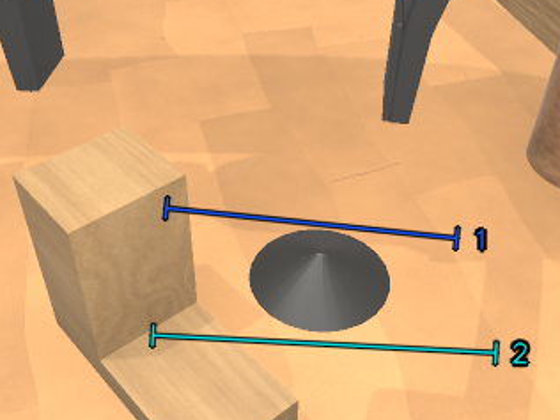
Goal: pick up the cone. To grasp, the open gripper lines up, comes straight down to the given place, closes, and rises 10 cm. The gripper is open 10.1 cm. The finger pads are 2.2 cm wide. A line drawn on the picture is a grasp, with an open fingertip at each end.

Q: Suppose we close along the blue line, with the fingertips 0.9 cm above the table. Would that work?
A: No.
